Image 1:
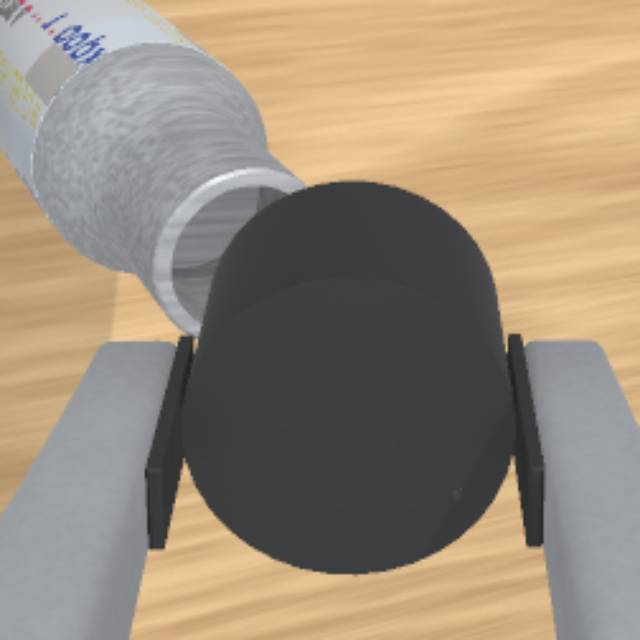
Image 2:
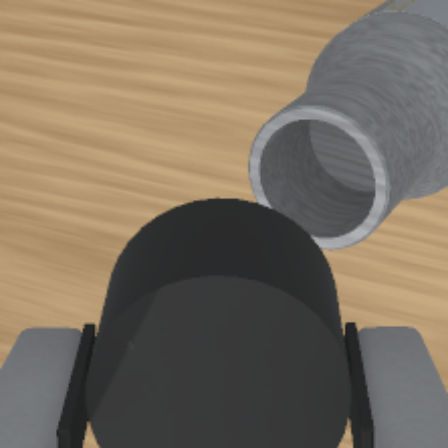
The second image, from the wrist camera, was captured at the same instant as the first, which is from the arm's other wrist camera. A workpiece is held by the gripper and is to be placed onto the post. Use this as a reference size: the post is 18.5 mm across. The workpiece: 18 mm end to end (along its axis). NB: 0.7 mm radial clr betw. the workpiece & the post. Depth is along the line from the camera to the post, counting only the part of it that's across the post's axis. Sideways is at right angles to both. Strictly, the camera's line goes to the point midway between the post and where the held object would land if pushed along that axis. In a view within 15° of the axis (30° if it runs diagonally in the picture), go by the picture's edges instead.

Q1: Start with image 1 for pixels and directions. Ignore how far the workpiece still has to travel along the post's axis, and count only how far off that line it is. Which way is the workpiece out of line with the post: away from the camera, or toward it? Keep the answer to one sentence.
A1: It is out of line toward the camera.
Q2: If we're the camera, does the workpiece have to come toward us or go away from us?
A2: away from us
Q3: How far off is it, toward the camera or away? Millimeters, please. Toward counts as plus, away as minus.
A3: +3.7 mm
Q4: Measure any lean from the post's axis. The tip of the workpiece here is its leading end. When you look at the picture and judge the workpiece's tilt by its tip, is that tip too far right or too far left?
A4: The tip is too far right.
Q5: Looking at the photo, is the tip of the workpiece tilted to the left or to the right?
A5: To the right.
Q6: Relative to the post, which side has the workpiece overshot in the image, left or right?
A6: Right
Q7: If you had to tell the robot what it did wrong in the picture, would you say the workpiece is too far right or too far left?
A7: I'd say it's too far right.
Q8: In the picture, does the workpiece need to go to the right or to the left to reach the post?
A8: It needs to go to the left.
